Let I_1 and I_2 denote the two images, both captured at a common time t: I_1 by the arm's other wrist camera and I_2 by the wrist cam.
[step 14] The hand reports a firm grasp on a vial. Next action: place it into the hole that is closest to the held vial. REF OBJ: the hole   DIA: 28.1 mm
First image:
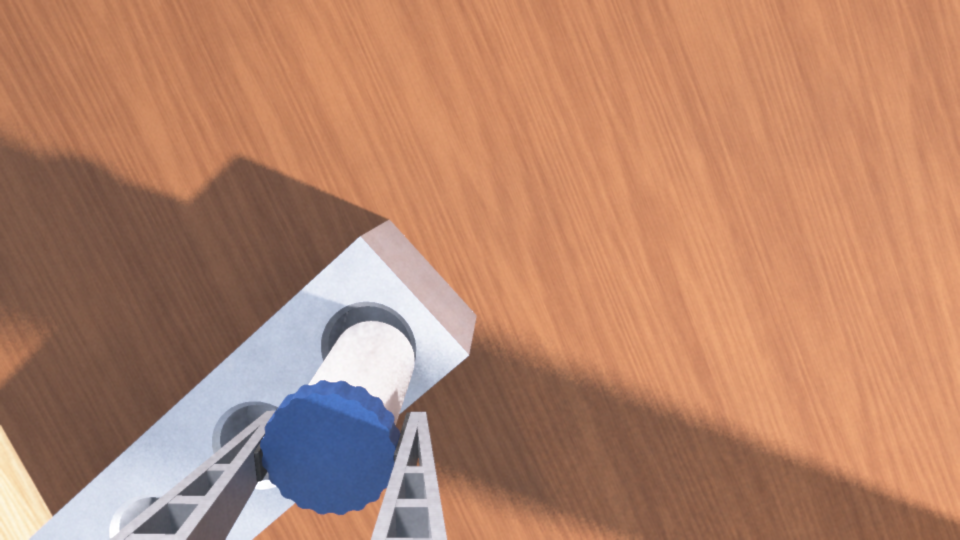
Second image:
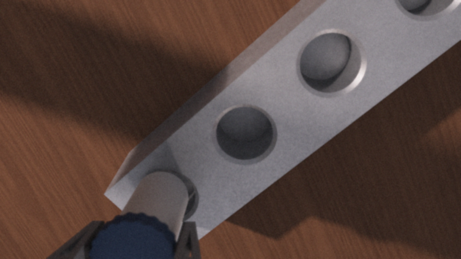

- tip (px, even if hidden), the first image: (374, 358)
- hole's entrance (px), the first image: (368, 348)
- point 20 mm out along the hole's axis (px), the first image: (355, 367)
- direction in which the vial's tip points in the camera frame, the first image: [0.04, -0.27, 0.96]
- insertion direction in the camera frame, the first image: [0.04, -0.17, 0.98]
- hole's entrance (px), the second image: (168, 197)
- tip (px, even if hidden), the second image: (162, 195)
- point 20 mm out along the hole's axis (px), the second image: (161, 218)
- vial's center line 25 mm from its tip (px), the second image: (152, 217)
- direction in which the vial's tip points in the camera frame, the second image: [0.04, -0.27, 0.96]
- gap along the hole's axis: 2.2 mm
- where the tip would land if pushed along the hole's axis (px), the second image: (163, 193)
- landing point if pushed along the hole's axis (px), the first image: (375, 356)
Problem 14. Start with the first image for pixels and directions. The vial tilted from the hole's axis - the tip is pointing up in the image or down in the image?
up
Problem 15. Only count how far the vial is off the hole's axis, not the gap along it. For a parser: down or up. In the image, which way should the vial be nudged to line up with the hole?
up
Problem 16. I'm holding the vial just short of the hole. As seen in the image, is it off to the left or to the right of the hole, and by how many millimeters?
To the right, 2.4 mm
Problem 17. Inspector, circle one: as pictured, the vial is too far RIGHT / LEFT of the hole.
Right
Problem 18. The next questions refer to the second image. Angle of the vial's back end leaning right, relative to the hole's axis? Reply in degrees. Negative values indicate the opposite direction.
-2
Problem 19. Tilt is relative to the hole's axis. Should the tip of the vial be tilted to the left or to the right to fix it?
The tip should be tilted to the left.
